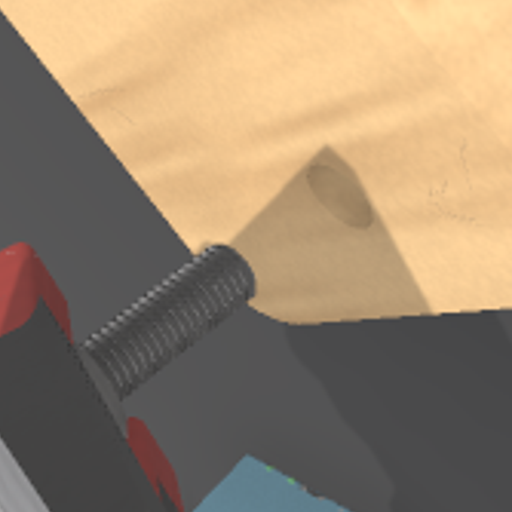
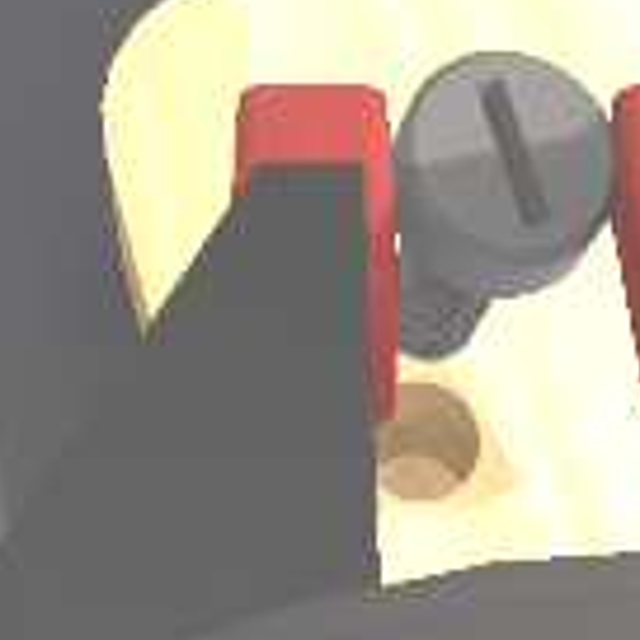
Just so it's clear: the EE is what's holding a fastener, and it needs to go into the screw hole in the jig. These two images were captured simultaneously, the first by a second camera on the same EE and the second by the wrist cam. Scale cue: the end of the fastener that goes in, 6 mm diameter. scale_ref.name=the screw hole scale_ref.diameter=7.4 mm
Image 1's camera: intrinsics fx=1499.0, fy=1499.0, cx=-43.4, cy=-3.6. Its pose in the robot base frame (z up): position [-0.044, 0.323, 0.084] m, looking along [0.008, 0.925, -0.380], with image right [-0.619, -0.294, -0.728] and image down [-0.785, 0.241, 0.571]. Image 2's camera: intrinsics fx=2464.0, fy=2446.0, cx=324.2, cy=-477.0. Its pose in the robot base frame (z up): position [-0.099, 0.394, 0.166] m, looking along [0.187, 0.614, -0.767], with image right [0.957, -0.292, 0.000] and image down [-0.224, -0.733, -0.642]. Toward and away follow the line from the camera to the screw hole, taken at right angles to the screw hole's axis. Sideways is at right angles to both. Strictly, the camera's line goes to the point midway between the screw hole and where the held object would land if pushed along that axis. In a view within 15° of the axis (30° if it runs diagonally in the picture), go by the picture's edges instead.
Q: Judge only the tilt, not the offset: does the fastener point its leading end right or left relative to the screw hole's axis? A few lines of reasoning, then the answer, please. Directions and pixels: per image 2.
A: Leading end at (425, 312)
20 mm back along its center line: (496, 181)
If it were straight, that would be at (437, 159)
The difference has a component of 60.7 px right
At about 19.63 px/mm, that's 60.7 / 19.63 = 3.1 mm
Its back end leans asin(3.1 / 20) = 9° that way, so its leading end points left
Answer: left

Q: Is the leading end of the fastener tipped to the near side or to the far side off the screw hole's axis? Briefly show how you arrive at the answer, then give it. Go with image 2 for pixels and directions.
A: Leading end at (425, 312)
20 mm back along its center line: (496, 181)
If it were straight, that would be at (437, 159)
The difference has a component of 13.9 px to the near side
At about 18.14 px/mm, that's 13.9 / 18.14 = 0.8 mm
Its back end leans asin(0.8 / 20) = 2° that way, so its leading end points to the far side
Answer: far side

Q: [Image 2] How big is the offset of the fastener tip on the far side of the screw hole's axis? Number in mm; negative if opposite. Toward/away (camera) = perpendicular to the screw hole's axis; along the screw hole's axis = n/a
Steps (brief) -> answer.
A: Image 2: leading end at (425, 312), screw hole at (418, 440)
Image 1: leading end at (233, 269), screw hole at (339, 196)
Let g be the gap along the axis, d the offset away from image 2's camera, and s the offset to the right in image 2
s ≈ -0.2 mm
In image 2 it looks 7.0 mm out along the axis: 0.33 g + 0.94 d = 7.0
In image 1 it looks 11.3 mm out along the axis: 0.88 g + 0.37 d - 0.3 s = 11.3
Solving: g = 11.3 mm, d = 3.5 mm
Answer: 3.5

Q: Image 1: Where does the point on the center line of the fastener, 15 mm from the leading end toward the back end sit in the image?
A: (113, 362)

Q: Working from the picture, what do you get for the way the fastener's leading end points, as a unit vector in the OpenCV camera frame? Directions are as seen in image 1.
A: [0.77, -0.44, 0.46]

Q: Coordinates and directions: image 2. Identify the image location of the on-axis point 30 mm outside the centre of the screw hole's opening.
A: (436, 233)

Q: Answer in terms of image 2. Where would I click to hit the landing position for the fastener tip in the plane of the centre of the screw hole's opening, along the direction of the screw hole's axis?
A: (419, 385)

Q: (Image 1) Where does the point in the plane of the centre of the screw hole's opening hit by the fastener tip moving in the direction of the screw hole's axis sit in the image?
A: (314, 191)

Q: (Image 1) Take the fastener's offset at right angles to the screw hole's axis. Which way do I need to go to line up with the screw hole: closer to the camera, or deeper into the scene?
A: Closer to the camera.

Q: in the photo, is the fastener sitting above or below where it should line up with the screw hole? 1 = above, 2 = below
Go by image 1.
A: 1

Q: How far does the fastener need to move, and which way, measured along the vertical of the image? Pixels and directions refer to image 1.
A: 1.9 mm toward the bottom
